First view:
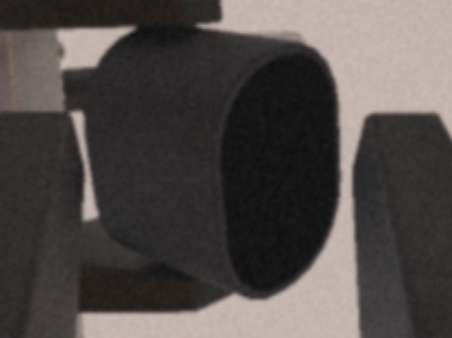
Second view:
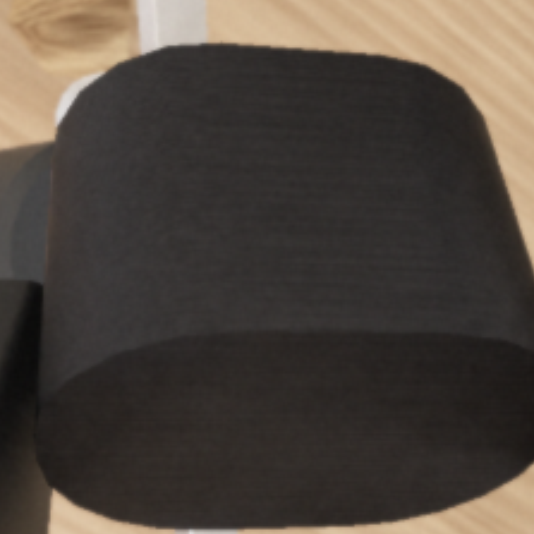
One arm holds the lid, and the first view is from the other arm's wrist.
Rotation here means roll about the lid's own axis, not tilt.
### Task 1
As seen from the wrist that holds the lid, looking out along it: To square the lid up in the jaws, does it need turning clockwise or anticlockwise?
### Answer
anticlockwise
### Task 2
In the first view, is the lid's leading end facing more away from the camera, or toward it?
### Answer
toward
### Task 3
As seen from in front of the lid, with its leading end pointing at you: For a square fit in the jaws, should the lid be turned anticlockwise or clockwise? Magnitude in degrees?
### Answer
10 degrees clockwise
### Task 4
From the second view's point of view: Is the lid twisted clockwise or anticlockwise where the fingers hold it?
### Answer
clockwise
